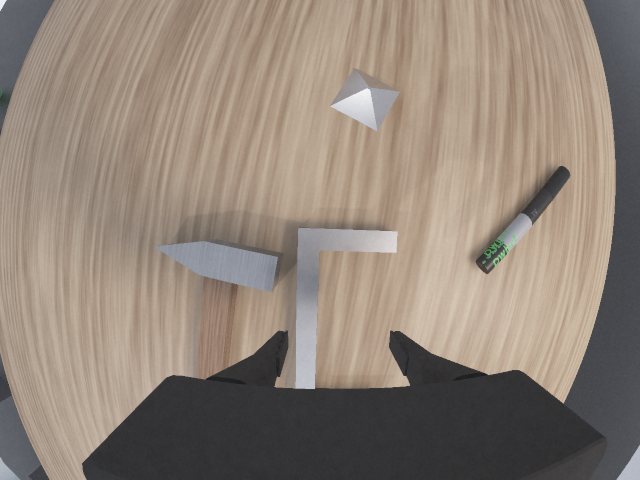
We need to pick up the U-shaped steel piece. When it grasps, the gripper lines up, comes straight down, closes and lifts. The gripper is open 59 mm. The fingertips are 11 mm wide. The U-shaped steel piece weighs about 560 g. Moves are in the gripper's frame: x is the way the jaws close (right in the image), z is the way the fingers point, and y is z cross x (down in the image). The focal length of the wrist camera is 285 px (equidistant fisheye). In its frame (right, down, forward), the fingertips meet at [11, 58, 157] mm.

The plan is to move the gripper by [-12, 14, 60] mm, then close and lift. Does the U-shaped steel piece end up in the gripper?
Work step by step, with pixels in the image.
Open fingertips: [283, 324] and [357, 325]
Their height above the table: 7 mm
Way in: clear.
The fingers overlap it by 10 mm from their tips.
Width at the pads: 15 mm
Once gripped, the pads press on it head-on.
Weight: about 560 g
Center of mass: [326, 328], 15 mm horizontally from the middle of where it's gripped
The pads can hold that.
Answer: Yes.

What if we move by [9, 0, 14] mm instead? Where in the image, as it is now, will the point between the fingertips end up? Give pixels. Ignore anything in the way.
[352, 330]

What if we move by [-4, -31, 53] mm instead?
[331, 272]

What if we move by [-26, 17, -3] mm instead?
[293, 366]

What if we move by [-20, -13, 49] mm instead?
[308, 296]

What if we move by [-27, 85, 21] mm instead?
[298, 425]

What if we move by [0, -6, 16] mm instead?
[338, 321]
